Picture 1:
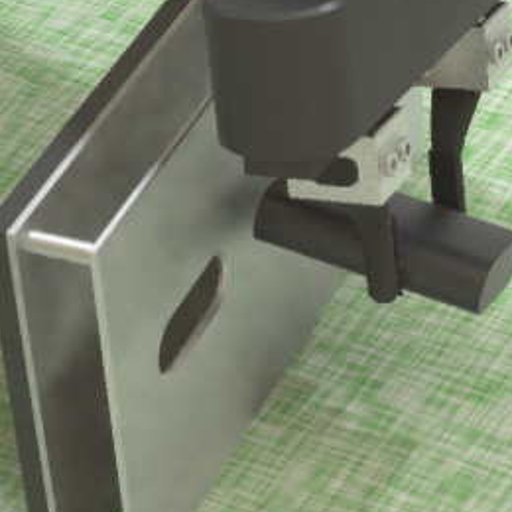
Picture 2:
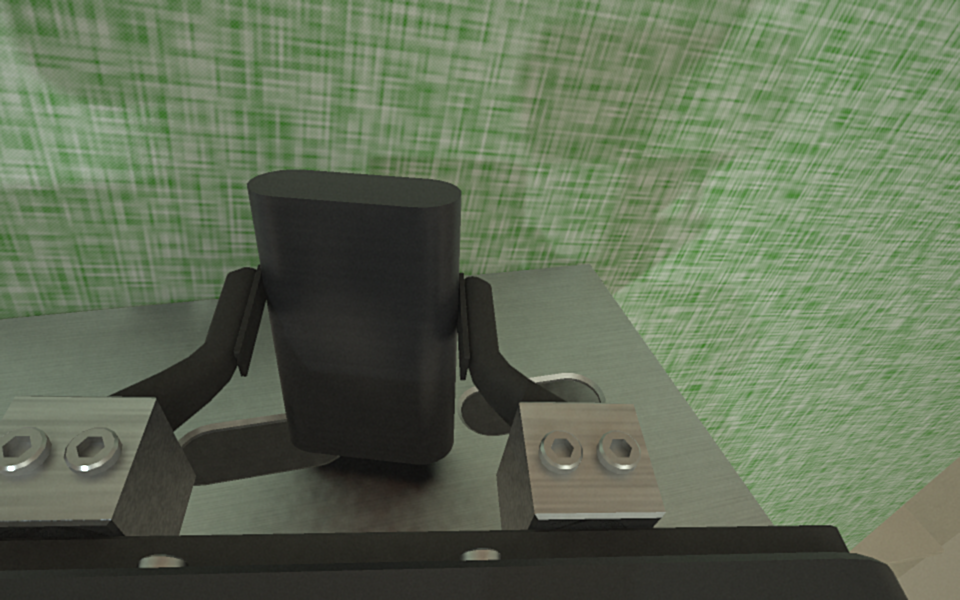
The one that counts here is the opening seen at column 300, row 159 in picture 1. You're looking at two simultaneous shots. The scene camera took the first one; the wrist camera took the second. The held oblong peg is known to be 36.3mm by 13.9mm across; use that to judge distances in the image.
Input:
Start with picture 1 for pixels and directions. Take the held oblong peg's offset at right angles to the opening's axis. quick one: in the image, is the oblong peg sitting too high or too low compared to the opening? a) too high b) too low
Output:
b
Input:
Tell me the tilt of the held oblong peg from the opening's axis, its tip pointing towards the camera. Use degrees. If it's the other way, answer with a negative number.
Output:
6
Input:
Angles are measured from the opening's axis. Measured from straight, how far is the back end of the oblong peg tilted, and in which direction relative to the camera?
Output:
6°, away from the camera
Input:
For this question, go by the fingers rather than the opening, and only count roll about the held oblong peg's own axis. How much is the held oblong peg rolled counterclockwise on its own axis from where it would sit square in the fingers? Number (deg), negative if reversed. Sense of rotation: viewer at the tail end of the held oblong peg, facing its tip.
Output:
-11
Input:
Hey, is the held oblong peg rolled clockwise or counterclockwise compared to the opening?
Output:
Clockwise
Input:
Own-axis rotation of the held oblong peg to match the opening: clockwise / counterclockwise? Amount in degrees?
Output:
22 degrees counterclockwise
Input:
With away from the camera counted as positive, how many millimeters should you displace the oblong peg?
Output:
21.6 mm
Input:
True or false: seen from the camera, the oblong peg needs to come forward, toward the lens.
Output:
False
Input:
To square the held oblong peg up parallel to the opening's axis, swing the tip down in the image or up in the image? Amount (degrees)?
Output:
7 degrees down
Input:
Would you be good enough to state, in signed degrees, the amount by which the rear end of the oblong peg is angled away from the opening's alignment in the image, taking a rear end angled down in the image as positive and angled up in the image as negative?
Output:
+7°
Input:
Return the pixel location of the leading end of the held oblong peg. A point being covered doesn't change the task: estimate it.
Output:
[280, 198]
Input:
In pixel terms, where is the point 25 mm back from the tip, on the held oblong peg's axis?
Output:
[377, 231]
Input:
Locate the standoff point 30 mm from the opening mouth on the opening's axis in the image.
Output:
[414, 182]
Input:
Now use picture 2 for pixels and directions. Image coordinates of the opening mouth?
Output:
[263, 444]
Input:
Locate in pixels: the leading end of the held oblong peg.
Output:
[371, 434]
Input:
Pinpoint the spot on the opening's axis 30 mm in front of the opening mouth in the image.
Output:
[239, 347]
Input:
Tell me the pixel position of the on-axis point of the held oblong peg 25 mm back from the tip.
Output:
[365, 341]
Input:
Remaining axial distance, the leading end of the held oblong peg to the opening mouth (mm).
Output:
4.7 mm
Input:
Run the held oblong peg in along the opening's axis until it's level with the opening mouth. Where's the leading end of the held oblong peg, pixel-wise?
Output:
[372, 447]
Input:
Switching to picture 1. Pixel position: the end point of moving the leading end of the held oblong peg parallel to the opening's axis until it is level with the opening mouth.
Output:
[262, 195]
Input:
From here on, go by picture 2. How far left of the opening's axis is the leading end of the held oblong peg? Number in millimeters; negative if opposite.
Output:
-23.0
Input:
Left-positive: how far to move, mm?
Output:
23.0 mm
